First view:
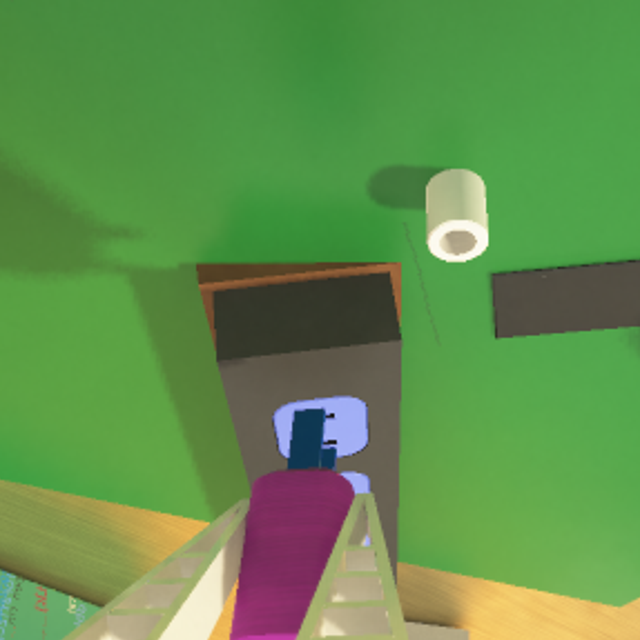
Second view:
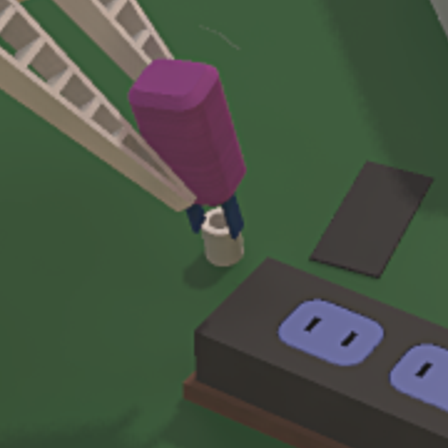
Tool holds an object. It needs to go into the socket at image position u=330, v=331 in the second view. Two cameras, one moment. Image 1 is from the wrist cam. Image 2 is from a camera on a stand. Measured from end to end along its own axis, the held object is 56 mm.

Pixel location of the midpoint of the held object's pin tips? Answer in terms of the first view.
[316, 430]
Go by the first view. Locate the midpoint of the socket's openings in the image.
[322, 430]
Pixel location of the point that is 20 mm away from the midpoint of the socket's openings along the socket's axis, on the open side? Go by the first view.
[330, 500]
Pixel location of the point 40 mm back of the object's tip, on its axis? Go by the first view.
[298, 598]
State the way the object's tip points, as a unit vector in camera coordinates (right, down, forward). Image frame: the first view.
[0.05, -0.79, 0.61]
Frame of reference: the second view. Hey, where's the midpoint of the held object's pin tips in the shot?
[219, 230]
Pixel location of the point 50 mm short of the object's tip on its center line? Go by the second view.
[176, 94]
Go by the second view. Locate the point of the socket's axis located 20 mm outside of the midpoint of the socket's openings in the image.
[332, 279]
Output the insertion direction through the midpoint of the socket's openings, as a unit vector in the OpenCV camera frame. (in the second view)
[-0.05, 0.69, 0.73]
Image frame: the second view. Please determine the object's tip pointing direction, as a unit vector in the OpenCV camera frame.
[0.16, 0.62, 0.77]
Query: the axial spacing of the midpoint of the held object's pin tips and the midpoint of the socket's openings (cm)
2.29 cm
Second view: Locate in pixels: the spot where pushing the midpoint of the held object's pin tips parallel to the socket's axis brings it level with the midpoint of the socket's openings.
[221, 290]
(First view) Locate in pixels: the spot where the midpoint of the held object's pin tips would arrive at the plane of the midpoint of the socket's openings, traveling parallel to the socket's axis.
[305, 341]
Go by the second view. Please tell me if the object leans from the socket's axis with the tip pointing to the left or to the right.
Right
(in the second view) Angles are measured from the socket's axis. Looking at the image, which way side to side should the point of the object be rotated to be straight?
Left
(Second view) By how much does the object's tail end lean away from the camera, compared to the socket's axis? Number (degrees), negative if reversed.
-3.9
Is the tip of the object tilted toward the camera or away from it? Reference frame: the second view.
away
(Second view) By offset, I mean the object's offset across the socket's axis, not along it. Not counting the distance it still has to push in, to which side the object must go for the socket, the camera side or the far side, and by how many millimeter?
To the camera side, 19.0 mm.
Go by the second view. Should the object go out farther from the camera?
No
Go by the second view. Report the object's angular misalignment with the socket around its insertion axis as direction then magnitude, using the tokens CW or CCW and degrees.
CCW 7.3
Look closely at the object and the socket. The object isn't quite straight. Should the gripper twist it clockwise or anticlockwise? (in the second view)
clockwise
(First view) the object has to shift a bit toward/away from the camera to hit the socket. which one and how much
away, 38.0 mm
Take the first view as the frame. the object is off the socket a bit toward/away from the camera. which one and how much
toward, 38.0 mm
